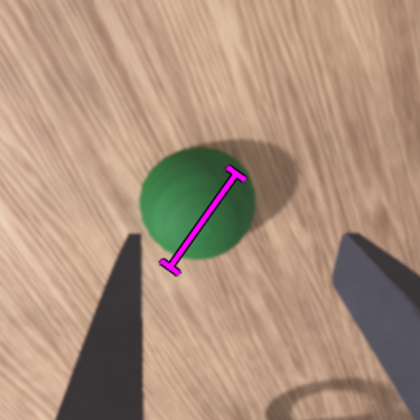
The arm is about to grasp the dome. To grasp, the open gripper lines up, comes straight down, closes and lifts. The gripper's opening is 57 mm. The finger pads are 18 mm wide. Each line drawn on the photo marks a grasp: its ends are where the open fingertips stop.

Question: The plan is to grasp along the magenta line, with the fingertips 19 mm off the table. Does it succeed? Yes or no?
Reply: No
